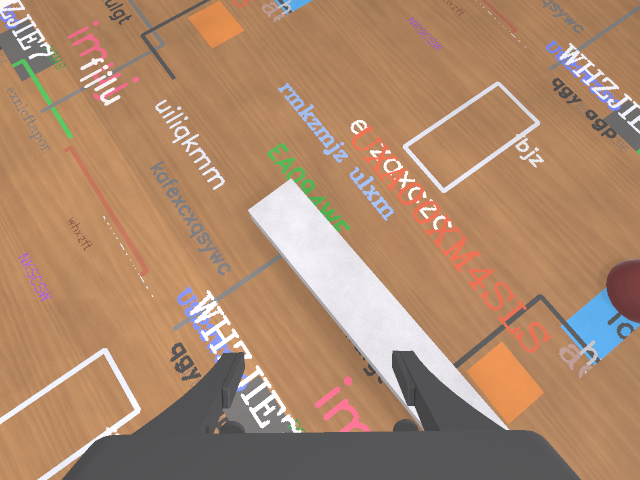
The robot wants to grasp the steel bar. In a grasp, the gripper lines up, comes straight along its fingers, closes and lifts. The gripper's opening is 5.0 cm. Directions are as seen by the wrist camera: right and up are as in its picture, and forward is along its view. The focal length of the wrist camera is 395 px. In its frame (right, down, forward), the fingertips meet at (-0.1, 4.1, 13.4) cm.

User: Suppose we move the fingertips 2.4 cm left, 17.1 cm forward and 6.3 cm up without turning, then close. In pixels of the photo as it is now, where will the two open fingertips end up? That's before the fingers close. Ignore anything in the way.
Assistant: (255, 211) and (320, 210)

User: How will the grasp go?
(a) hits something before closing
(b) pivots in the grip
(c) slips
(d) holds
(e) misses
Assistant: a

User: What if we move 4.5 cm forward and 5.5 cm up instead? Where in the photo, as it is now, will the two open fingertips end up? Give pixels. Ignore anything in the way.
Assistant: (263, 208) and (373, 207)

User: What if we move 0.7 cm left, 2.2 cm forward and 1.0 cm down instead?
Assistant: (239, 367) and (365, 366)
